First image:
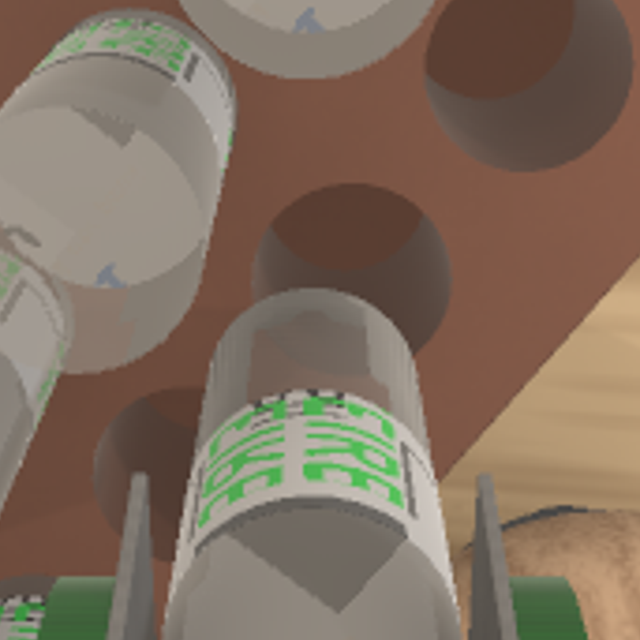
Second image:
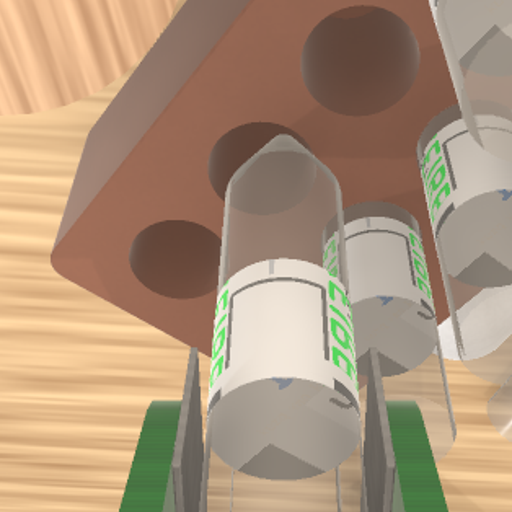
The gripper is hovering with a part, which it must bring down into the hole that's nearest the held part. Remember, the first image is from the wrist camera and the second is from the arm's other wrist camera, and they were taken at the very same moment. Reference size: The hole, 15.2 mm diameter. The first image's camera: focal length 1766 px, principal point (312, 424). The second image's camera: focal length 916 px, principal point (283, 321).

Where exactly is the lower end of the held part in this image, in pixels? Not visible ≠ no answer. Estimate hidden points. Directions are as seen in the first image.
(312, 332)
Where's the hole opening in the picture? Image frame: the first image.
(351, 281)
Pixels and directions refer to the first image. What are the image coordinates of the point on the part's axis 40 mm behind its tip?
(312, 550)
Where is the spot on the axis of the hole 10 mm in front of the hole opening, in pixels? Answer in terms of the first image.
(354, 320)
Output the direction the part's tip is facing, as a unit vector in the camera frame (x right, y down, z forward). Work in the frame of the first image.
[0.00, -0.35, 0.94]
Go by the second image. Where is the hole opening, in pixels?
(262, 170)
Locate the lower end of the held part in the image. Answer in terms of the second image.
(283, 146)
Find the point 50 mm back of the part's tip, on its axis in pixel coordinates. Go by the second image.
(283, 422)
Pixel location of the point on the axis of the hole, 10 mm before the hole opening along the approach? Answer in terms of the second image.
(260, 212)
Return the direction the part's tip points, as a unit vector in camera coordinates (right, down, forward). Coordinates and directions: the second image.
[0.00, -0.67, 0.74]
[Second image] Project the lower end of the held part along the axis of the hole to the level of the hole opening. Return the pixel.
(283, 145)
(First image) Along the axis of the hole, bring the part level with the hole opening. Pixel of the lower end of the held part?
(312, 332)
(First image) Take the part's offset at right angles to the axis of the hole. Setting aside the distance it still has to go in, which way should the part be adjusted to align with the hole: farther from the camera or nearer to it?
Nearer
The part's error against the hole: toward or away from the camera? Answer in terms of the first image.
Away
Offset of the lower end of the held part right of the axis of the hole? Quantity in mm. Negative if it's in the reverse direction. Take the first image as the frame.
-3.1
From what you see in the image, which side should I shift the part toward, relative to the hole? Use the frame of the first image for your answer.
The right
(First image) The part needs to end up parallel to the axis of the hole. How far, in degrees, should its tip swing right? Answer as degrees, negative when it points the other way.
0
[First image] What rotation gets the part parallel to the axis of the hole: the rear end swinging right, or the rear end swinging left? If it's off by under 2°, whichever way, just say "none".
none
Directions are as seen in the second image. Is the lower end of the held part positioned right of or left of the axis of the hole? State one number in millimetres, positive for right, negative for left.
2.9
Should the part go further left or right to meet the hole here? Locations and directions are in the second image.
left
